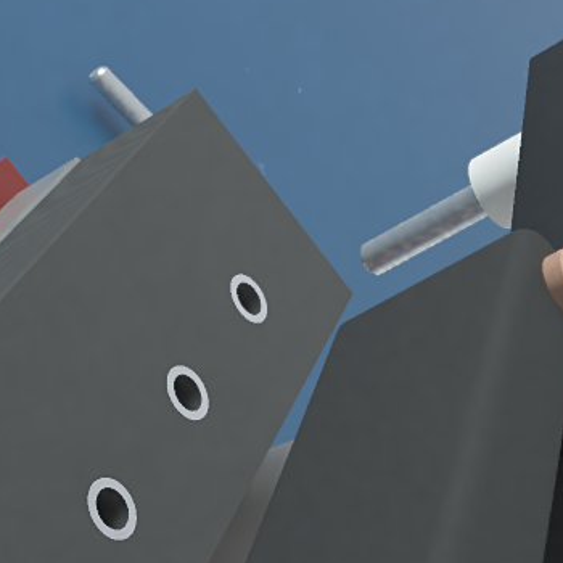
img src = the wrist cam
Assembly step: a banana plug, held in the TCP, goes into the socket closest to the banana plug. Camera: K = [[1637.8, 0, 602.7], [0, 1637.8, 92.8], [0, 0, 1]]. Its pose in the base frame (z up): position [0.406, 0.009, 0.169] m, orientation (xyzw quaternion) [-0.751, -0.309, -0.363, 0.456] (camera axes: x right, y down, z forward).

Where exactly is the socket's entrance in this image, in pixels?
[248, 298]
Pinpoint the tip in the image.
[367, 261]
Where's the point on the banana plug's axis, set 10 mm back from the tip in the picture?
[436, 223]
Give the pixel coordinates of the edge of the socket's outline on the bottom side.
[257, 314]
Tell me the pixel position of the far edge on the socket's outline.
[257, 294]
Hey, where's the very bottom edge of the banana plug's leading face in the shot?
[373, 271]
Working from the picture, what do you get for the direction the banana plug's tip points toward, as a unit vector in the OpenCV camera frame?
[-0.83, 0.46, 0.32]
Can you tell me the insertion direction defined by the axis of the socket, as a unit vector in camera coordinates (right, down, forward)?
[-0.83, 0.46, 0.32]
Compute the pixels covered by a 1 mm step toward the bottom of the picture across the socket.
8.2
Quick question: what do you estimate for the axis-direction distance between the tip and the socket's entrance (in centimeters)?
1.89 cm
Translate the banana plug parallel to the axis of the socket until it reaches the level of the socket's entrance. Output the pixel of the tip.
[244, 328]
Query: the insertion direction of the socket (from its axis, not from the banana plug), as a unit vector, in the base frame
[0.00, 0.00, -1.00]
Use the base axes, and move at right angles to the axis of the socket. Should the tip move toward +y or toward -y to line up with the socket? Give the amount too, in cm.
+y, 0.45 cm
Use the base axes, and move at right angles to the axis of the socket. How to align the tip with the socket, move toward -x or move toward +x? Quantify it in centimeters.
-x, 0.17 cm
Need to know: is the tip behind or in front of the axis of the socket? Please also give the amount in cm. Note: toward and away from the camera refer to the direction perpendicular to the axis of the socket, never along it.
in front, 0.39 cm
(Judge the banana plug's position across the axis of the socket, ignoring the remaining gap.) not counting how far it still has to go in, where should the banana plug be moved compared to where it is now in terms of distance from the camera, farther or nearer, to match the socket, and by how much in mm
farther, 3.9 mm
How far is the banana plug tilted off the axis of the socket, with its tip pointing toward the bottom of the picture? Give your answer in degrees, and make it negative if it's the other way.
0.0
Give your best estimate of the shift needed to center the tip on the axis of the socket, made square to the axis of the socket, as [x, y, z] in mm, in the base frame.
[-1.7, 4.5, 0.0]
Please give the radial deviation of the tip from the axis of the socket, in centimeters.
0.49 cm
